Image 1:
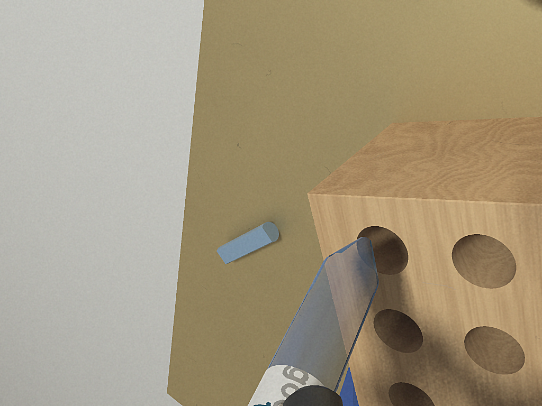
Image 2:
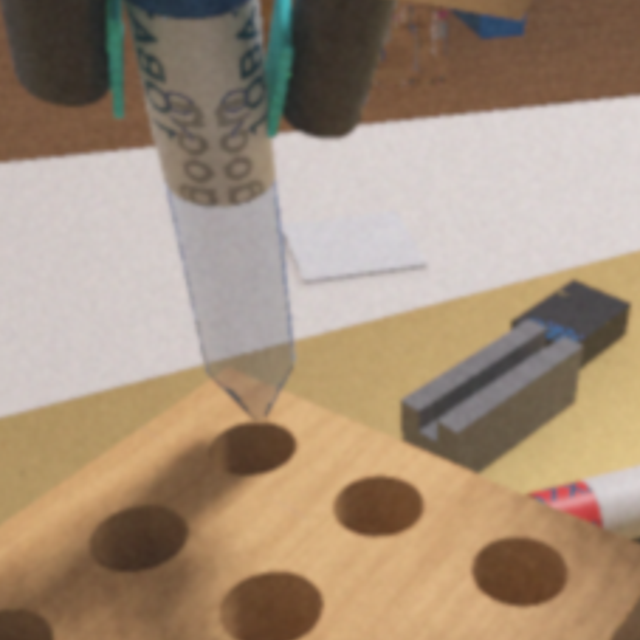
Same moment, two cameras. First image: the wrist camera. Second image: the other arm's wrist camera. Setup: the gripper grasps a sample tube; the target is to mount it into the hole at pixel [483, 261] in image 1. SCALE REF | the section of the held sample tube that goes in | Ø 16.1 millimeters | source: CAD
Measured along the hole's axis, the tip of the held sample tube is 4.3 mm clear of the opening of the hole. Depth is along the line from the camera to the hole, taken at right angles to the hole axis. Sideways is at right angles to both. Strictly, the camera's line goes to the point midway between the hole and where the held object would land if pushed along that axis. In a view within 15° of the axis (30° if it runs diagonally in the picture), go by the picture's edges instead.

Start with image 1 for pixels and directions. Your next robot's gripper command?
Swing the sample tube's rear end 12° to the left, pivoting on its tip. Move the sample tube 28.1 mm to the right and 15.5 mm toward the viewer. Then push it straight in.
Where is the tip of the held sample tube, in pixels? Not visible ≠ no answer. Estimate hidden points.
(365, 242)
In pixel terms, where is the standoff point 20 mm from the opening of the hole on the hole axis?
(456, 305)
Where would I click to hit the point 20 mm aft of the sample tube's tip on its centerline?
(343, 289)
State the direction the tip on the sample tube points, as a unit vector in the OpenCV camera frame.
[0.40, -0.57, 0.71]
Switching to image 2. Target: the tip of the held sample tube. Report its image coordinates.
(258, 412)
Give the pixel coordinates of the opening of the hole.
(378, 505)
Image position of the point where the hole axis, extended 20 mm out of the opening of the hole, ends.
(374, 416)
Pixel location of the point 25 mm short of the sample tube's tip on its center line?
(242, 314)
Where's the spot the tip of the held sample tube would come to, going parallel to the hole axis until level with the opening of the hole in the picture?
(261, 429)
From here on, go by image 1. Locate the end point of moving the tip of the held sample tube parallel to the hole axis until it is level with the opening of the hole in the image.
(371, 235)
